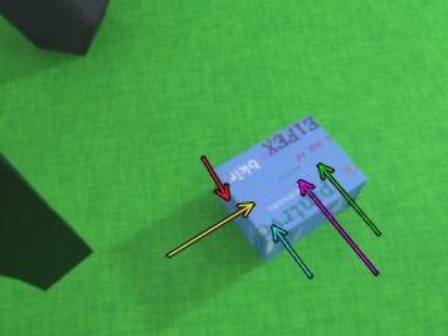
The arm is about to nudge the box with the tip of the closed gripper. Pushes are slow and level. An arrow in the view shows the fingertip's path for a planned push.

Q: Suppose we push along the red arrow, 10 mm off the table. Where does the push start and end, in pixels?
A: From [203, 157] to [227, 198]

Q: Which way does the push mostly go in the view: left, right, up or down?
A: down

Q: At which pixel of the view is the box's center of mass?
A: [287, 188]

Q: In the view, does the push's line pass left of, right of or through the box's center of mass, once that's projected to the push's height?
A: Left of it

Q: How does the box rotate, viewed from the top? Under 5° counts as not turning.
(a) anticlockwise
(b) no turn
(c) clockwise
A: a
